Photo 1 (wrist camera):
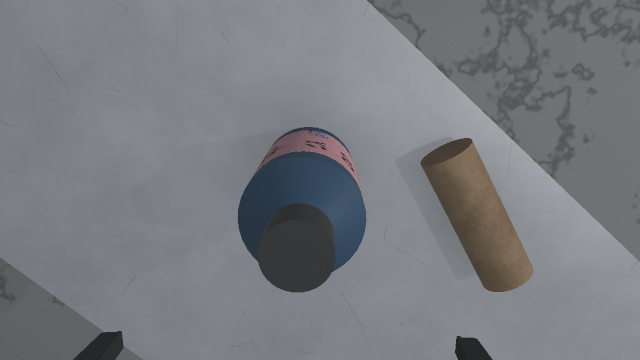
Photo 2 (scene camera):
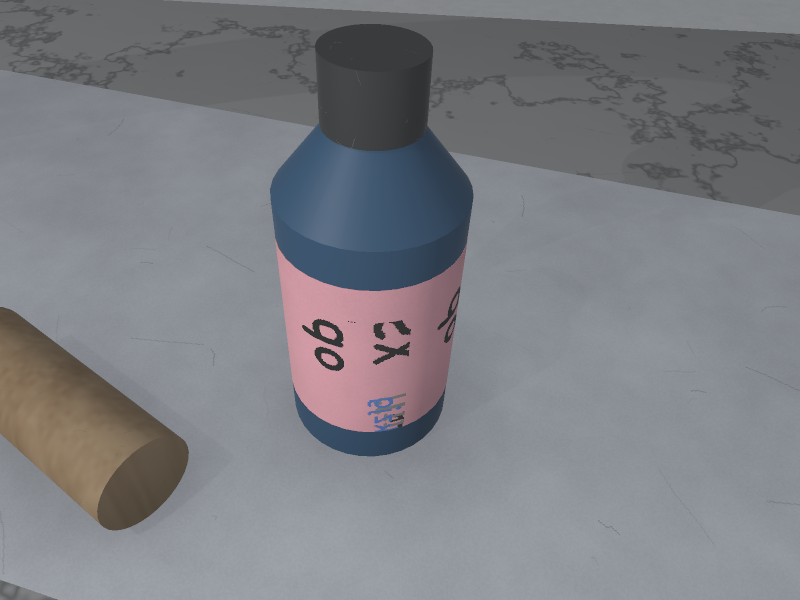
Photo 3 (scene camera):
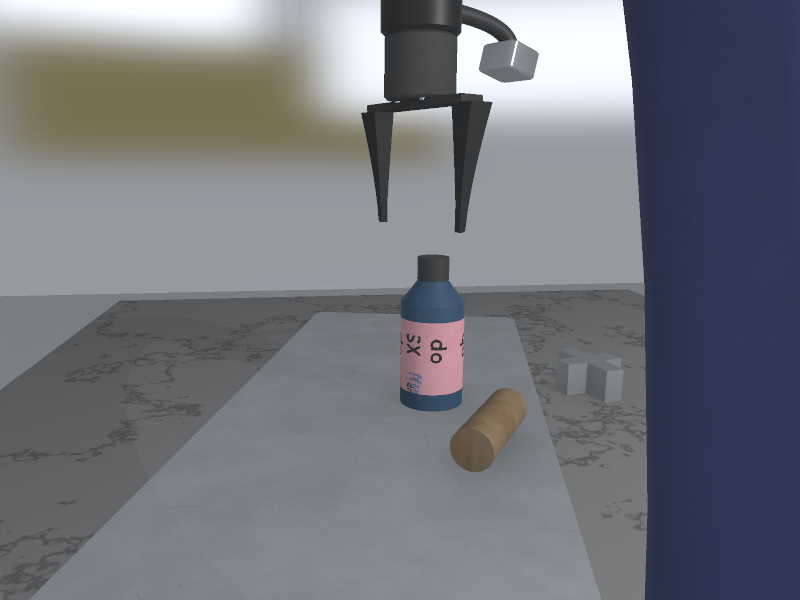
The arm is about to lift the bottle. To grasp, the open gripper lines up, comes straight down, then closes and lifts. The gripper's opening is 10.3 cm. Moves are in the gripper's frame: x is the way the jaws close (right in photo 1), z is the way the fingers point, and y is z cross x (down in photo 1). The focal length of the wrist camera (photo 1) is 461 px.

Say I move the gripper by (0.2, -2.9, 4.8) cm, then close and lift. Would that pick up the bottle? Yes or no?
No

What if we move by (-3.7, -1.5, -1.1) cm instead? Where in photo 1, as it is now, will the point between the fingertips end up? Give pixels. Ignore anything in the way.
(152, 314)

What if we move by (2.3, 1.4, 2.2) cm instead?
(355, 340)

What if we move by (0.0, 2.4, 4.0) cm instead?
(296, 336)
